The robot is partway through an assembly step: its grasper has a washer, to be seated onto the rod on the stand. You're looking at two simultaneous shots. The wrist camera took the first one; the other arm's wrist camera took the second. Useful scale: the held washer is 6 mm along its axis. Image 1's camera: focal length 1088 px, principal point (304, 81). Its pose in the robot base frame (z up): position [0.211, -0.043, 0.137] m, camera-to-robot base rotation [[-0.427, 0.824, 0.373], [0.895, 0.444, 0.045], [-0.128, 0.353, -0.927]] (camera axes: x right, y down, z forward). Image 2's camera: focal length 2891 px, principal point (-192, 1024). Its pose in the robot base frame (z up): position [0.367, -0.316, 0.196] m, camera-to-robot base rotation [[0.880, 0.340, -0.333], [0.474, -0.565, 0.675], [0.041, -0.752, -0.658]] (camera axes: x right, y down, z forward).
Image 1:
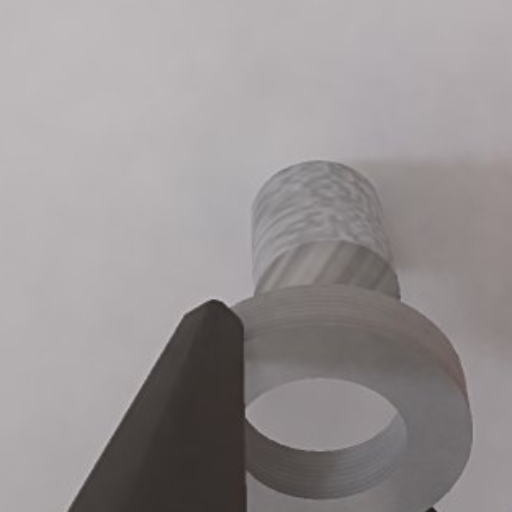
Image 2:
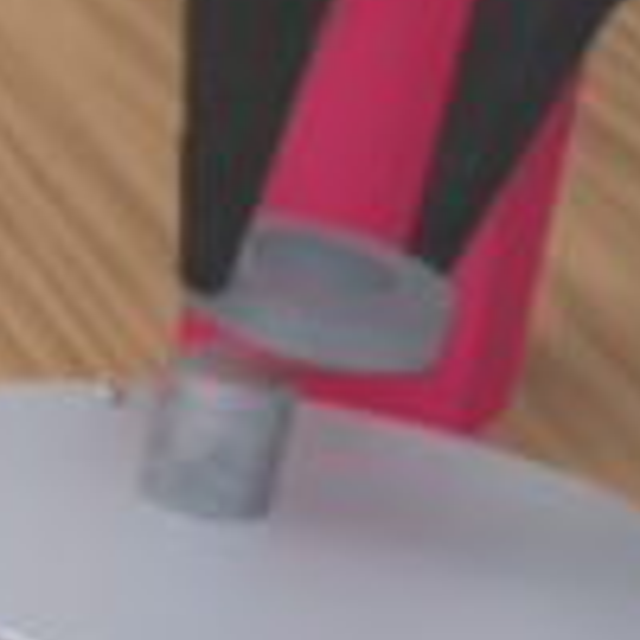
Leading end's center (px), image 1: (320, 393)
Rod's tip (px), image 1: (327, 300)
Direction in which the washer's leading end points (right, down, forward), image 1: [0.00, -0.50, 0.87]
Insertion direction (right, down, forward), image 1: [-0.06, -0.45, 0.89]
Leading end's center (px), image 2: (306, 317)
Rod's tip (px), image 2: (234, 364)
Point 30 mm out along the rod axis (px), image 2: (296, 101)
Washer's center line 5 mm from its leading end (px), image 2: (319, 275)
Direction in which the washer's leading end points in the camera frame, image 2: [-0.20, 0.81, 0.55]
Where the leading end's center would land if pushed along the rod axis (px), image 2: (291, 377)
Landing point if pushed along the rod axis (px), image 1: (315, 348)
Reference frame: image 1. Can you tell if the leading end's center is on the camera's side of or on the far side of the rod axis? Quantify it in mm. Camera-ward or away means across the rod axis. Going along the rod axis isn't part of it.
6.4 mm to the far side
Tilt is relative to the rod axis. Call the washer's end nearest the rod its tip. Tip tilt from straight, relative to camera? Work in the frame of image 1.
3° toward the camera.
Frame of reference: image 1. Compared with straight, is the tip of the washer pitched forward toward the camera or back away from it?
The tip is pitched forward toward the camera.
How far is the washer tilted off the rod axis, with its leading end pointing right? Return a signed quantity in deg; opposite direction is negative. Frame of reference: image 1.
4
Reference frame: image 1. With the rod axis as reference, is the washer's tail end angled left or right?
Left
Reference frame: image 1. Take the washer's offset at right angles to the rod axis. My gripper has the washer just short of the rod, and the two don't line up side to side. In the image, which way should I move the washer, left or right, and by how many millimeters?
Right, 1.9 mm
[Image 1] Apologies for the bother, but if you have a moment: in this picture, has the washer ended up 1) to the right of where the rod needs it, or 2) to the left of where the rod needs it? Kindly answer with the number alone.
2
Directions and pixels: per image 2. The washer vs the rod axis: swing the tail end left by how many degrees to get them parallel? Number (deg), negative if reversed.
4
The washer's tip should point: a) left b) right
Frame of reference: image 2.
b
